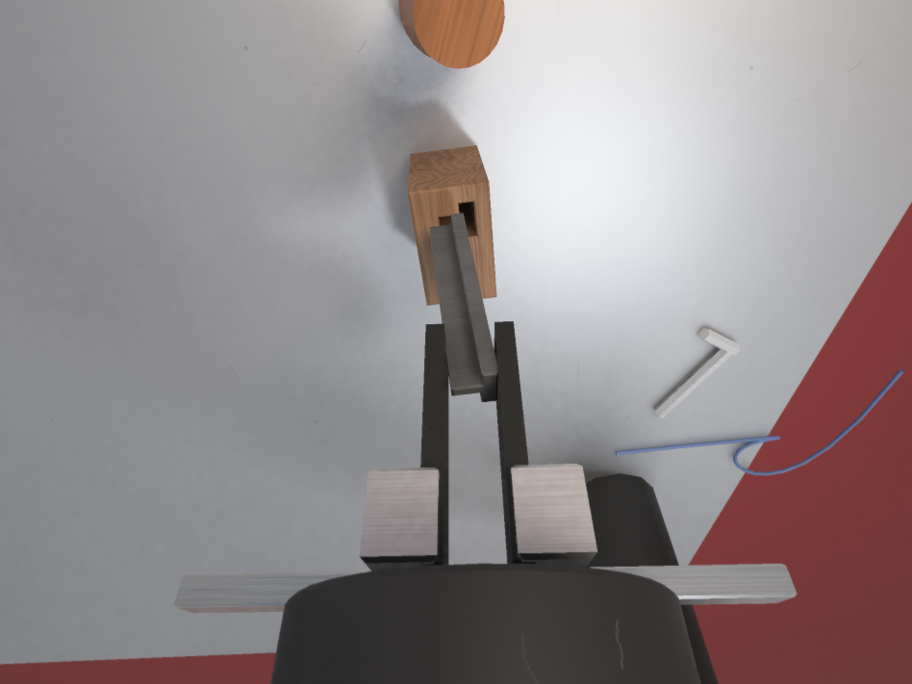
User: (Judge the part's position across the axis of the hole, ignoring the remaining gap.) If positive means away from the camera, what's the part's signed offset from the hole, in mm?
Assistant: -1 mm
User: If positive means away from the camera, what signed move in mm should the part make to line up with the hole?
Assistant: +1 mm
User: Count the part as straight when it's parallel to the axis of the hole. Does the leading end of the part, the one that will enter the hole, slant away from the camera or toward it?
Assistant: toward
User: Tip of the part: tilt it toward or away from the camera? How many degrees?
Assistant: Away, 10.7°
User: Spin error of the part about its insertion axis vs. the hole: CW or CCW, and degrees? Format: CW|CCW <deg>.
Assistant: CW 3.0
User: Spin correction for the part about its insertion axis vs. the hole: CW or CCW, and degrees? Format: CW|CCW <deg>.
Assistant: CCW 3.0
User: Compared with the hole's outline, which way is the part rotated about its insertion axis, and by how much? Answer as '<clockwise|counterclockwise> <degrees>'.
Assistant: clockwise 3.0
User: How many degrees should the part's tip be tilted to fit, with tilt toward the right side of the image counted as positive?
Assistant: 2.2°
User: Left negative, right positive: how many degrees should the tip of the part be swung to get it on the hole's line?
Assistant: 2.2°
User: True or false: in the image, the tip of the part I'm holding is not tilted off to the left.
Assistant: False
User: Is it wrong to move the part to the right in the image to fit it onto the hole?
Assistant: No
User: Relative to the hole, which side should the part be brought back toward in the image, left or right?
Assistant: Right
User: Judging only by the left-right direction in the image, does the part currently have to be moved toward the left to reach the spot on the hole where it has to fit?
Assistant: No
